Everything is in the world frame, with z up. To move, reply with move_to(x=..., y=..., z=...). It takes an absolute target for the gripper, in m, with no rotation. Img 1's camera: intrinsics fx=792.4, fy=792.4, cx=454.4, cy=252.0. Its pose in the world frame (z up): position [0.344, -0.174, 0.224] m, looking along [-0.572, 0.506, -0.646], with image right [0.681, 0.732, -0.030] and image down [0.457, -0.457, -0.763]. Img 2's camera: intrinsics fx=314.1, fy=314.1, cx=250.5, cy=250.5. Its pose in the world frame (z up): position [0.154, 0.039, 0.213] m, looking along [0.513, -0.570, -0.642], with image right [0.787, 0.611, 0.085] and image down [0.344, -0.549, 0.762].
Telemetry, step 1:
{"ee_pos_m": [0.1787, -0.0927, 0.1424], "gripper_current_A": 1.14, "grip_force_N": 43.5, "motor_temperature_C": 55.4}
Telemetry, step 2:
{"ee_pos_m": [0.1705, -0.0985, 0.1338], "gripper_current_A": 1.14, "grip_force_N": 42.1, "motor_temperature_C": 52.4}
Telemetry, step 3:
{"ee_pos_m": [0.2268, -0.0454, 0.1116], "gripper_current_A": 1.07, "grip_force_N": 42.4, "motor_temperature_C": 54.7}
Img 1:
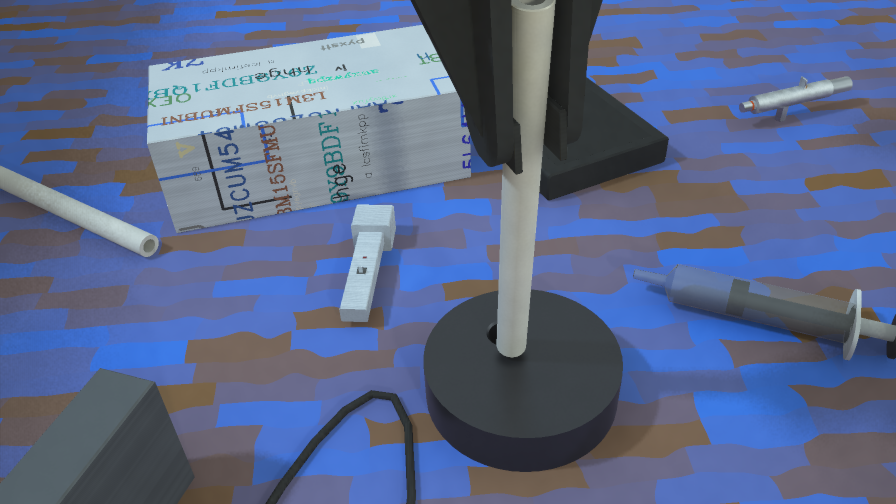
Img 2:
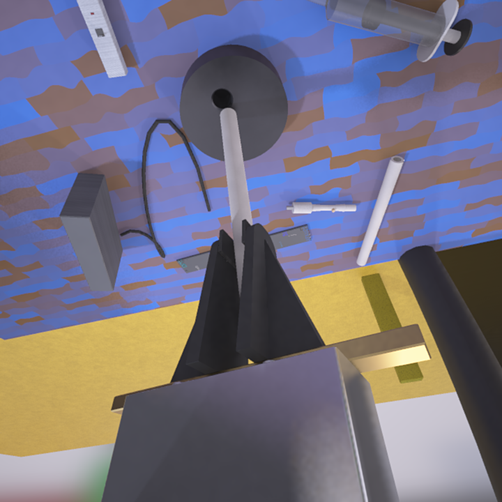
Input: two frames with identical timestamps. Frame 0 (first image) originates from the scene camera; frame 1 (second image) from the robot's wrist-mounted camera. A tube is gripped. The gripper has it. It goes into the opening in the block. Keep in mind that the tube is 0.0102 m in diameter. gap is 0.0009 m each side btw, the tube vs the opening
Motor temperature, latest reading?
54.7 C
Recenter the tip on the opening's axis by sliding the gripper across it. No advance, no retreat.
move_to(x=0.2192, y=-0.0406, z=0.1116)
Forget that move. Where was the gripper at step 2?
[0.1705, -0.0985, 0.1338]
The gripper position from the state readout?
[0.2268, -0.0454, 0.1116]
